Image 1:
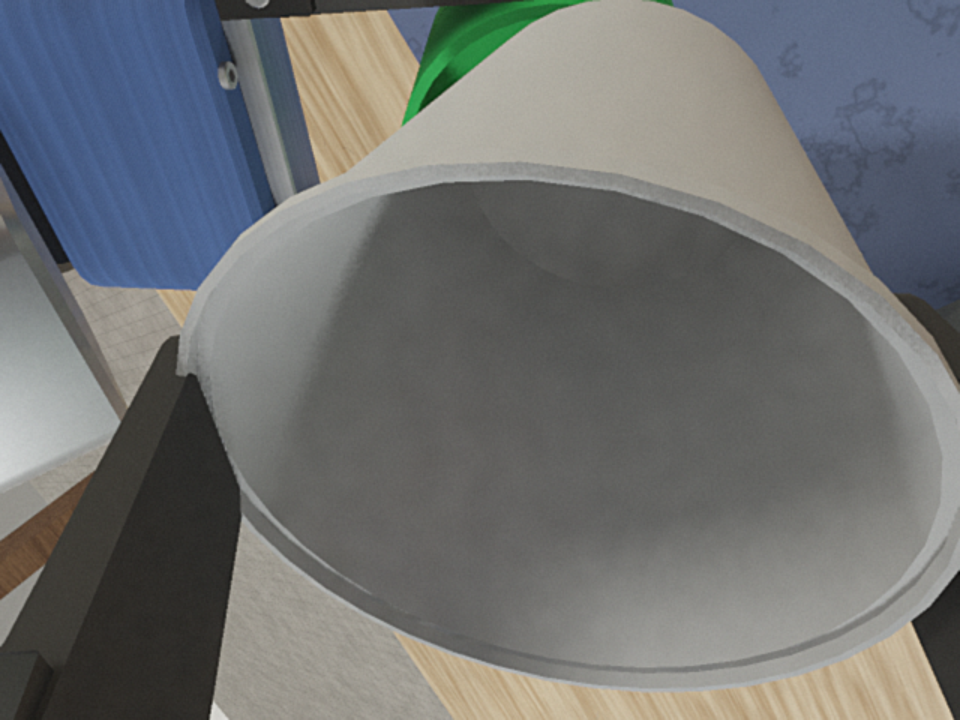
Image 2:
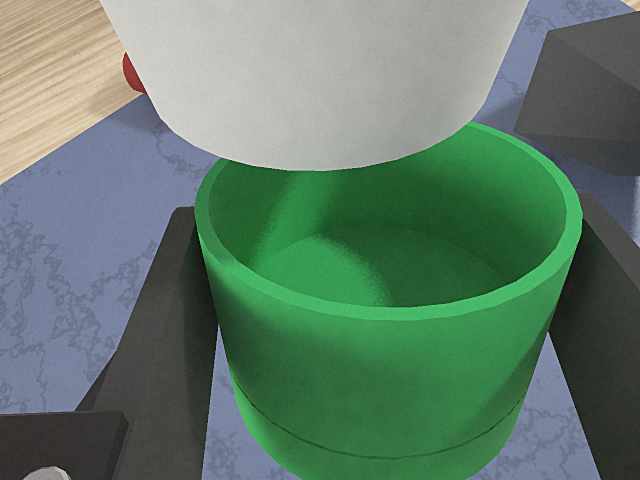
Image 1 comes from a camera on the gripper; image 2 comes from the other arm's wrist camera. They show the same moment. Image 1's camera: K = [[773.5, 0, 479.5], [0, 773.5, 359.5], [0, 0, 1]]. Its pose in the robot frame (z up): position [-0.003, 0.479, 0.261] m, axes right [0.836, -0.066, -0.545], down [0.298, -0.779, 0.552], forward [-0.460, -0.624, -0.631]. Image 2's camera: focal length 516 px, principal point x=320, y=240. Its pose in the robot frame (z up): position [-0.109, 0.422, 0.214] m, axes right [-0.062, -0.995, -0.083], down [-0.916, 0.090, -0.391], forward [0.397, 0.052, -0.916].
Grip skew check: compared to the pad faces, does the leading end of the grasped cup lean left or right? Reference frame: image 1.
right

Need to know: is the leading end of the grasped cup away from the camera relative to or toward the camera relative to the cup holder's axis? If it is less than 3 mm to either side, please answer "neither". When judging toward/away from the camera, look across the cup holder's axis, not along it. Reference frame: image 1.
toward

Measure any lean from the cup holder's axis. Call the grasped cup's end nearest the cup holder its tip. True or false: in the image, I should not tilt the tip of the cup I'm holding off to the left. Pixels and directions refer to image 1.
False

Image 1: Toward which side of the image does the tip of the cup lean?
Right

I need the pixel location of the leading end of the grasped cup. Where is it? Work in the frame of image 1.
x=613, y=163

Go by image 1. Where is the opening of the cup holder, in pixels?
x=553, y=166

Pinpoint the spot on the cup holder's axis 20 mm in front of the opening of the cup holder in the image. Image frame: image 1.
x=554, y=224

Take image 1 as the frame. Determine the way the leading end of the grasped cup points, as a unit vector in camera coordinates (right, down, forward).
[0.23, -0.67, 0.70]

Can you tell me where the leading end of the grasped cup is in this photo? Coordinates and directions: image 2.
x=319, y=63

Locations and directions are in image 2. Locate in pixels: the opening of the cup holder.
x=381, y=184

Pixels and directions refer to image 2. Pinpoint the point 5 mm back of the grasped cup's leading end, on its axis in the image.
x=318, y=32

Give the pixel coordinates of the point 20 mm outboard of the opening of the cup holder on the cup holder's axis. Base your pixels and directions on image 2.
x=386, y=57

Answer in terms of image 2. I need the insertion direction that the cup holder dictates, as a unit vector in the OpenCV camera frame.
[0.04, 0.79, 0.61]

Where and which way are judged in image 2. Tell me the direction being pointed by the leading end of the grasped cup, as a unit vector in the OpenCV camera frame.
[0.03, 0.68, 0.73]

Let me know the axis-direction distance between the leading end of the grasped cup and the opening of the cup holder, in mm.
16

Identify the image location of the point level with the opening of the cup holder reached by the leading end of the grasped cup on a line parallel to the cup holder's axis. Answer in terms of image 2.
x=322, y=157

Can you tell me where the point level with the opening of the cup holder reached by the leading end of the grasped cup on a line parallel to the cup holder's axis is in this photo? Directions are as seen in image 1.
x=607, y=118
